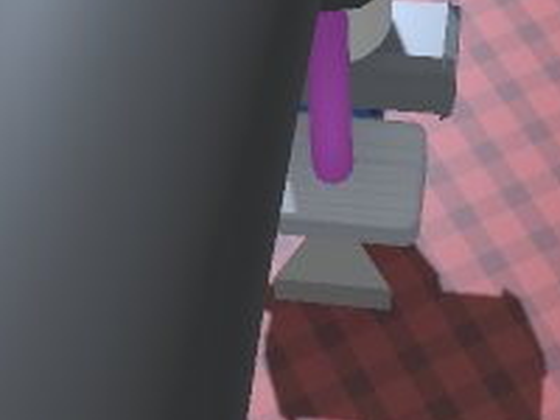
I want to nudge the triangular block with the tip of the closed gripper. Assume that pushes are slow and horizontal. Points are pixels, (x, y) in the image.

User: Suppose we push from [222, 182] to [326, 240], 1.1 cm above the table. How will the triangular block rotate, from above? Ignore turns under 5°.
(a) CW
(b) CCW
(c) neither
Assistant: a
